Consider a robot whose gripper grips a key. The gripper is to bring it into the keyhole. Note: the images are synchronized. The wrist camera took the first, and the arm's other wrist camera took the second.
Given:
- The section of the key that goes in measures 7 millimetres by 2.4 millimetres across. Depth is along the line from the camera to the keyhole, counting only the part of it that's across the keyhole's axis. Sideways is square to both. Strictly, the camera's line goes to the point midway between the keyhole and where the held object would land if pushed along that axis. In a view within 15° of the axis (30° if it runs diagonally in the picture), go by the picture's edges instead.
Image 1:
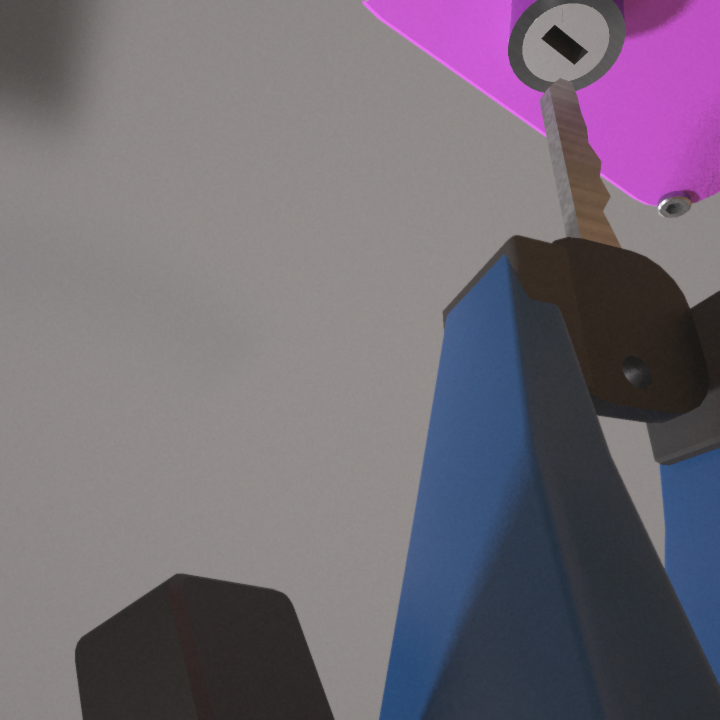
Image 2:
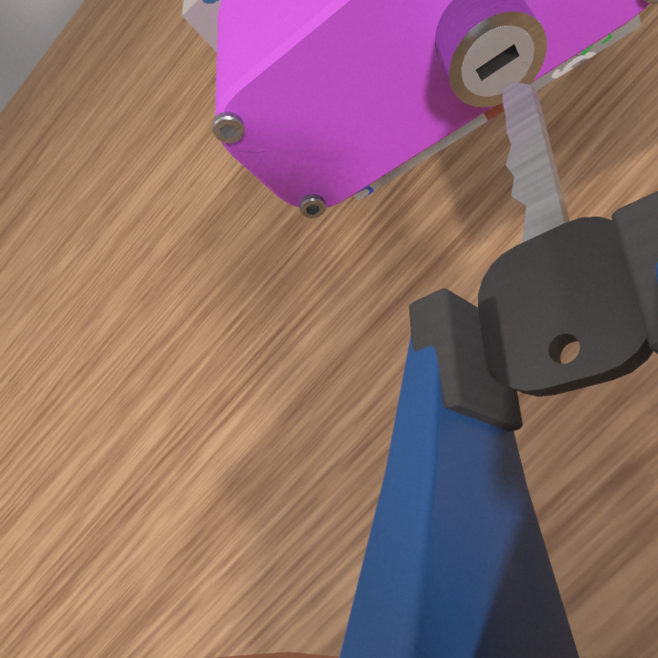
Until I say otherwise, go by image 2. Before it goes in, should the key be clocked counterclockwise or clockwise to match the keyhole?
clockwise
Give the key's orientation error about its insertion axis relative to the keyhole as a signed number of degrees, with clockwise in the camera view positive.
-11°
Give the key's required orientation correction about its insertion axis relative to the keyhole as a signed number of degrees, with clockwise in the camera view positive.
11°
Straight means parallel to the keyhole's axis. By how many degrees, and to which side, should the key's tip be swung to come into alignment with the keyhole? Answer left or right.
10 degrees, left
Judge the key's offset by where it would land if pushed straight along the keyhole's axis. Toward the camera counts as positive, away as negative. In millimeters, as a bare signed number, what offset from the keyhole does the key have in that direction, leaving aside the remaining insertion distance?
0.7
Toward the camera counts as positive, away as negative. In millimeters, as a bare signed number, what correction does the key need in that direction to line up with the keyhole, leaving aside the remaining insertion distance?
-0.7
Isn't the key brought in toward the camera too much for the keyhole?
Yes
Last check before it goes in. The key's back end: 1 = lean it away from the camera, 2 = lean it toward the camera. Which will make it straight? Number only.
2
